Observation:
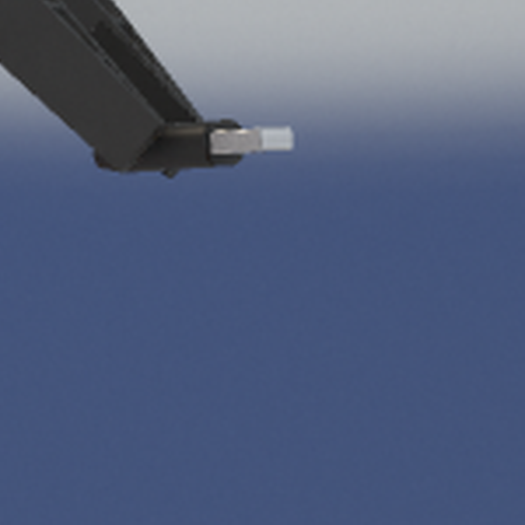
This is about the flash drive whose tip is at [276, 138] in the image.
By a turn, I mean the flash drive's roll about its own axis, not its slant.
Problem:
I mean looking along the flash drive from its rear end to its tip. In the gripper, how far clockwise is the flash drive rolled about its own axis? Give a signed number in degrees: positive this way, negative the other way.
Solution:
+5
